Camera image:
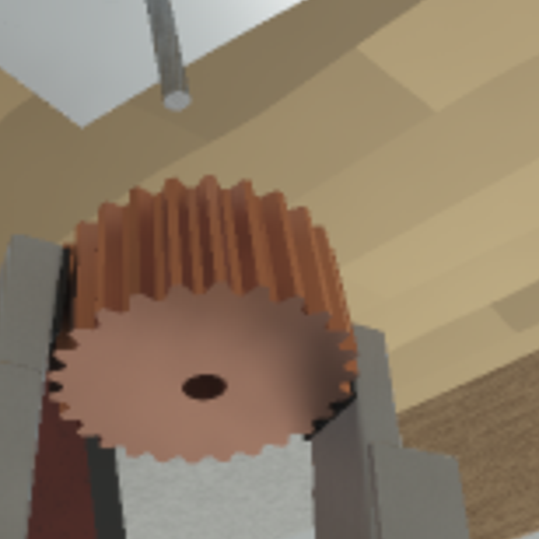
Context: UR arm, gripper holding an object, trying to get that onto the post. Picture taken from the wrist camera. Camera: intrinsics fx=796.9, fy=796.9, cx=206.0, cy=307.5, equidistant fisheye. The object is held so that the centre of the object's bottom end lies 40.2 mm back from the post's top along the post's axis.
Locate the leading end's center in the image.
(196, 283)
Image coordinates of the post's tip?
(177, 101)
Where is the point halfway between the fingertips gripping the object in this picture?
(195, 312)
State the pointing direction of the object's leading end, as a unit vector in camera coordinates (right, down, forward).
[-0.07, -0.76, 0.65]
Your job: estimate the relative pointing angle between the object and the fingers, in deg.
5
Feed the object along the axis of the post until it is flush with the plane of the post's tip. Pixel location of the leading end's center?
(168, 124)
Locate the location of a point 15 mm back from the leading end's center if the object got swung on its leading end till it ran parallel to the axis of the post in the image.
(209, 355)
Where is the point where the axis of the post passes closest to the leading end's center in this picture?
(207, 262)
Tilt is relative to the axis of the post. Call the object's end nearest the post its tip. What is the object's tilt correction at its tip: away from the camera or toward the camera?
The tip needs 12° toward the camera.
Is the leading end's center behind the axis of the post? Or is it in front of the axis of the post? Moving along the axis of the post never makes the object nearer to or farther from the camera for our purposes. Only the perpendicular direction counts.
Behind
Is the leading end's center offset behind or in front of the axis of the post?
Behind
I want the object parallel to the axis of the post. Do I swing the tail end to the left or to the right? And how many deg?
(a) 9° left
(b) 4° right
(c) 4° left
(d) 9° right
b
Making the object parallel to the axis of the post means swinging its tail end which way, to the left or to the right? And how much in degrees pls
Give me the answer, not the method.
4° right
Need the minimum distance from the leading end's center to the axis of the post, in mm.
7.3
